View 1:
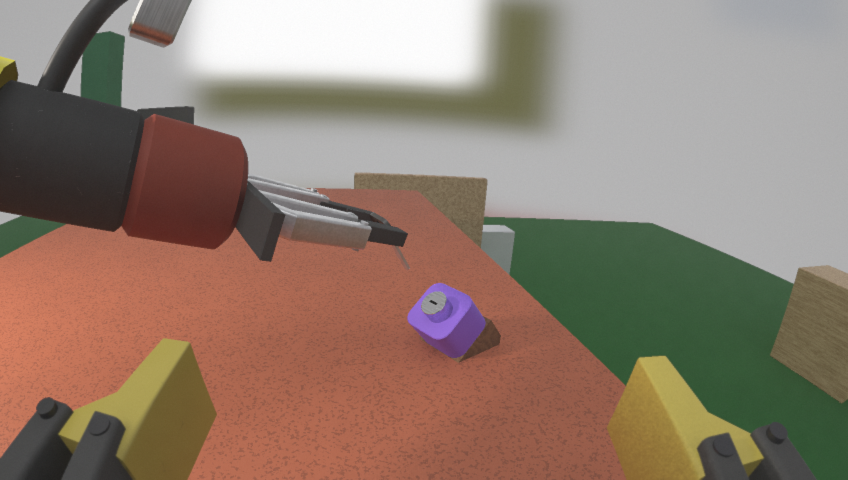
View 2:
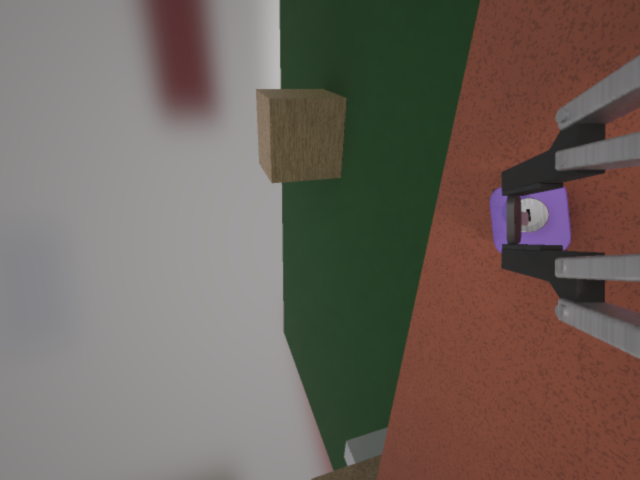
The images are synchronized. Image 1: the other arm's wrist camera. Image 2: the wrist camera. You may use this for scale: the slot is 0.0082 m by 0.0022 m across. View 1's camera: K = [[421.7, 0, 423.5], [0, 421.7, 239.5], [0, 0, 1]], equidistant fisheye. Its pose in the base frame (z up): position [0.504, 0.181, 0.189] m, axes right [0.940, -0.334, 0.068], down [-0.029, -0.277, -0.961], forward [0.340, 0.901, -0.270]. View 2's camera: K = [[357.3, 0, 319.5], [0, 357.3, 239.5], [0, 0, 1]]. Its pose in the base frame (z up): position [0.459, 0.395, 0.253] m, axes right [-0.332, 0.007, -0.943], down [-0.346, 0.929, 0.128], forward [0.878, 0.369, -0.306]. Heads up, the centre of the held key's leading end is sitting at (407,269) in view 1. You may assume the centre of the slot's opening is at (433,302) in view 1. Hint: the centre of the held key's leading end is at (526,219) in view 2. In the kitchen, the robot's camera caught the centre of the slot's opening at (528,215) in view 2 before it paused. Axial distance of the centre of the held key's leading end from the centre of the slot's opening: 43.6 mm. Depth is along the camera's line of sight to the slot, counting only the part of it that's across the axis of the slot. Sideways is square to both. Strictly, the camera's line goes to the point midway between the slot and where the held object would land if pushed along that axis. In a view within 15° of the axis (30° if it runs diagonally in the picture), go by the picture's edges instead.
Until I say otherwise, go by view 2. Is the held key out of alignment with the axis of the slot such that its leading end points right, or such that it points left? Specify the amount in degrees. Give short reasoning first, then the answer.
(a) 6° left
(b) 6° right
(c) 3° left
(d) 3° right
Leading end at (526,219)
50 mm back along its center line: (511,219)
If it were straight, that would be at (523,224)
The difference has a component of 12.5 px left
At about 2.62 px/mm, that's 12.5 / 2.62 = 4.8 mm
Its back end leans asin(4.8 / 50) = 6° that way, so its leading end points right
Answer: b
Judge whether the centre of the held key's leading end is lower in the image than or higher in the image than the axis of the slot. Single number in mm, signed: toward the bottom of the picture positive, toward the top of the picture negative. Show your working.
Leading end at (526,219), slot at (528,215)
Gap along the axis ≈ 43.6 mm
Pushed straight in, it lands at (528,216)
Its miss has a component of 1.5 px toward the bottom of the picture
Scale that way ≈ 1.53 px/mm
Offset = 1.5 / 1.53 = 1.0 mm
Answer: 1.0
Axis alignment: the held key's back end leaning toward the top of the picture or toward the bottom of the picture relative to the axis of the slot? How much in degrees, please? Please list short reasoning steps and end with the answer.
Leading end at (526,219)
50 mm back along its center line: (511,219)
If it were straight, that would be at (523,224)
The difference has a component of 4.7 px toward the top of the picture
At about 2.3 px/mm, that's 4.7 / 2.3 = 2.0 mm
Its back end leans asin(2.0 / 50) = 2° that way, so its leading end points toward the bottom of the picture
Answer: Up, 2°
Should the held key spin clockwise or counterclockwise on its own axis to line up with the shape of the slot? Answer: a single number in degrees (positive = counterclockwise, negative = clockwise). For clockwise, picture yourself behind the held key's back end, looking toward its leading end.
5
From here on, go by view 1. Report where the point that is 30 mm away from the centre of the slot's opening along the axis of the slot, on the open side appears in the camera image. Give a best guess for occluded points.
(416,280)
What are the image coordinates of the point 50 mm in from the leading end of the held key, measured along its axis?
(379,220)
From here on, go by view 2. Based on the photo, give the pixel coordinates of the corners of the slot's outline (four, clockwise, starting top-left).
(525,209), (529,208), (531,221), (527,221)
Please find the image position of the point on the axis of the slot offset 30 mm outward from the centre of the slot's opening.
(527,217)
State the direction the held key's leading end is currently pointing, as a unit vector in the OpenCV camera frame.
[0.60, -0.05, 0.80]
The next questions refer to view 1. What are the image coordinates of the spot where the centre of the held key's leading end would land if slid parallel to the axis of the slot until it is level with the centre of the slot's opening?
(432,301)
